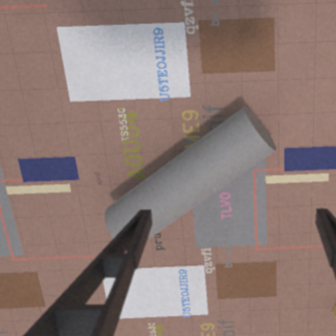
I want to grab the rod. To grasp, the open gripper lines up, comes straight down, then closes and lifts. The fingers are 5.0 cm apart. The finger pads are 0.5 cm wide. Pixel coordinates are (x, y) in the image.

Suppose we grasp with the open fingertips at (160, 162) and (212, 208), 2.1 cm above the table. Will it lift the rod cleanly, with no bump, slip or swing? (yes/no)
yes
